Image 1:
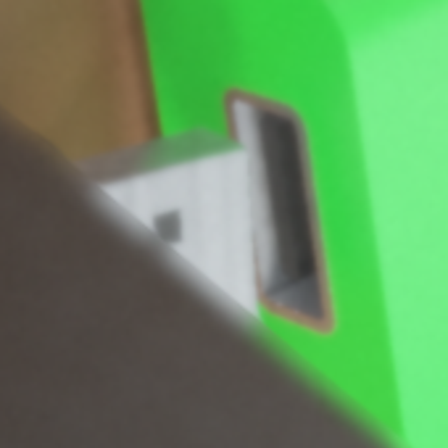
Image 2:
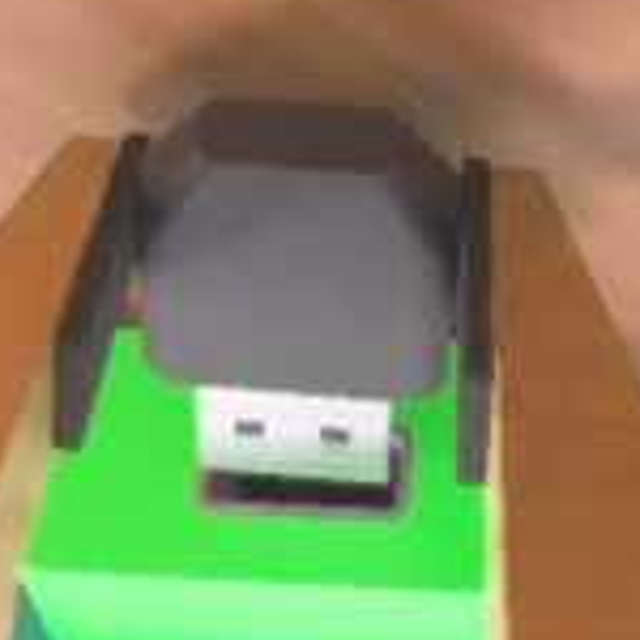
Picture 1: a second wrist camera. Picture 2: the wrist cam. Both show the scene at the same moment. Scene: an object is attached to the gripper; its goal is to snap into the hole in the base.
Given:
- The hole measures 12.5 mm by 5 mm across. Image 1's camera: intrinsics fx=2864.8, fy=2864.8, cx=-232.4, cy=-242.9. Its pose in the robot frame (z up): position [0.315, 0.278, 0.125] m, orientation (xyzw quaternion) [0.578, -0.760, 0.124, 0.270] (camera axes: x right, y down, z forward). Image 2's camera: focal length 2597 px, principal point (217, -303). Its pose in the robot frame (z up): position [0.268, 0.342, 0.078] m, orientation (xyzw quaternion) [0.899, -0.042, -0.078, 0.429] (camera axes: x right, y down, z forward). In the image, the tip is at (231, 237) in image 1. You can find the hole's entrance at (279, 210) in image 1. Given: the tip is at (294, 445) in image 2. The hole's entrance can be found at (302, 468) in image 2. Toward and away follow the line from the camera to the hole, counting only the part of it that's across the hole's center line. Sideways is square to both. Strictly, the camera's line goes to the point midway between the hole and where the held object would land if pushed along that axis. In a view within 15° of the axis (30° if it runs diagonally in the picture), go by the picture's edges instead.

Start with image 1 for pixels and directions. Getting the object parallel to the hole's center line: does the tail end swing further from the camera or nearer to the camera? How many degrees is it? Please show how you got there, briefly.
If it were straight, the object would be seen about 56° from end-on
It's seen about 58° from end-on
Its tail end leans 58 - 56 = 2° further from the camera, so its tip points nearer to the camera
So: 2° nearer
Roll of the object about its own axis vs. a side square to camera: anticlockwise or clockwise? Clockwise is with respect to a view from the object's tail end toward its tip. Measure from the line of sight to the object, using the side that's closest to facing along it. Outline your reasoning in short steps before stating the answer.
Across its tip, its midline runs from (225, 134) to (238, 338)
Square to the camera, that would run from (198, 132) to (266, 343)
So it's rolled about 26° clockwise
So: Clockwise
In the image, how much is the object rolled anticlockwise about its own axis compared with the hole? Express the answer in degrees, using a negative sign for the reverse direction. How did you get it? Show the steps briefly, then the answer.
Across its tip, its midline runs from (225, 134) to (238, 338)
Matched to the hole, that would run from (226, 134) to (237, 337)
So it's rolled about 1° anticlockwise
So: +1
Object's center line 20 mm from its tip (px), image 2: (297, 271)
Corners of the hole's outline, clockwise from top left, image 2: (212, 428), (401, 436), (396, 510), (204, 501)
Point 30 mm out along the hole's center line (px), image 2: (239, 253)
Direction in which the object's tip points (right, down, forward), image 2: [0.01, 0.71, 0.70]
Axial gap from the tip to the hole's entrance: 3.6 mm
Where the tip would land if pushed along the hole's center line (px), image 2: (301, 468)
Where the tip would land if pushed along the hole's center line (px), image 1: (279, 212)
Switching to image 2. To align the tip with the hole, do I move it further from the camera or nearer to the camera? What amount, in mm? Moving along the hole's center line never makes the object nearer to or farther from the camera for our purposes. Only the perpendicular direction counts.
0.1 mm nearer
